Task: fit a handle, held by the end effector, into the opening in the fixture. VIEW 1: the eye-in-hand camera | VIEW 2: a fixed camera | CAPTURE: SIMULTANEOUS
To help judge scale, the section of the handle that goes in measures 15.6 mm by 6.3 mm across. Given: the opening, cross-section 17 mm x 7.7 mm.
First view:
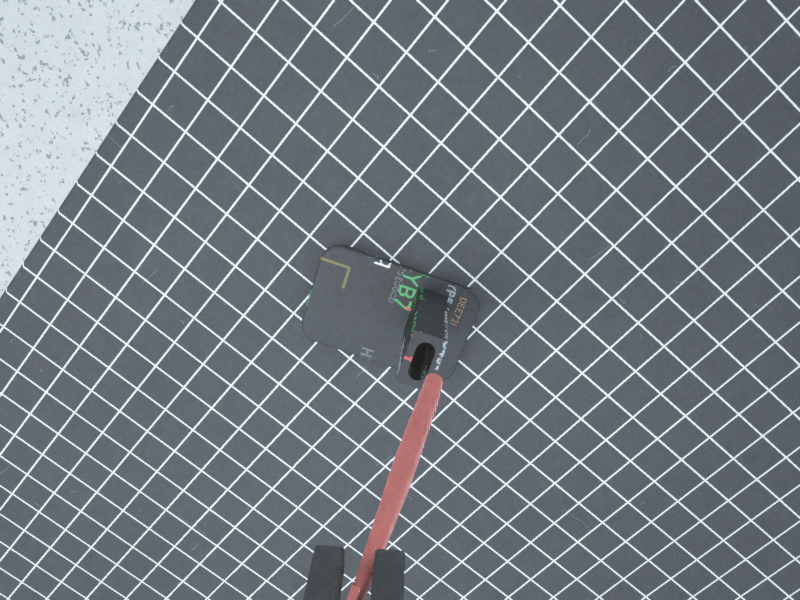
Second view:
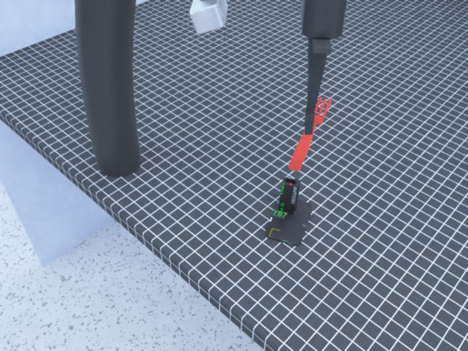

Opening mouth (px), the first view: (421, 361)
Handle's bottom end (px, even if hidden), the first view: (434, 385)
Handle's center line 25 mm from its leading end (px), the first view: (418, 427)
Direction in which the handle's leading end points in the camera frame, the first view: [0.25, -0.43, 0.87]
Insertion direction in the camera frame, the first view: [0.07, -0.32, 0.94]
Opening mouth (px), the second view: (291, 181)
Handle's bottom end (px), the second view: (293, 169)
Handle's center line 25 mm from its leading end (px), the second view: (298, 158)
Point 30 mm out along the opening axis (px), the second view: (293, 165)
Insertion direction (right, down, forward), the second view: [-0.01, 0.72, 0.69]
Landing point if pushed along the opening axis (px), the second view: (292, 178)
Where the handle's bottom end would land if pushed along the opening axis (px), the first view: (434, 365)

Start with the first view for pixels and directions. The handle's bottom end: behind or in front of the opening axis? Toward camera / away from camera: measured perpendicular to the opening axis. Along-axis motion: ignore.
Behind

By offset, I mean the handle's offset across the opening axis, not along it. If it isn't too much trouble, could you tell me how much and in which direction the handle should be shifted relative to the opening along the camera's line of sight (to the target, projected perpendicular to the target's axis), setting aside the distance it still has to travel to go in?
1.1 mm toward the camera

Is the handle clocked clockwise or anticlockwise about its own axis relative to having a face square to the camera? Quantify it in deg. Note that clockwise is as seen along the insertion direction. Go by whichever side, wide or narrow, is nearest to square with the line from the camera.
Anticlockwise, 6°

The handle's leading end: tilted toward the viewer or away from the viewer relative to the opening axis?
Toward

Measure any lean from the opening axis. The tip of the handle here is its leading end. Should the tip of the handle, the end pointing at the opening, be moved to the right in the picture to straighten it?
No

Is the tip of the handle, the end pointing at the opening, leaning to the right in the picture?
Yes

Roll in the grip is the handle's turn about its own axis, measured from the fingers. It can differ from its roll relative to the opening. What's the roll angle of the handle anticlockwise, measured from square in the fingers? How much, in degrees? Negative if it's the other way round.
-6

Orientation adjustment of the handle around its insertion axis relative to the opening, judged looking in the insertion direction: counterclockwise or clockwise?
clockwise
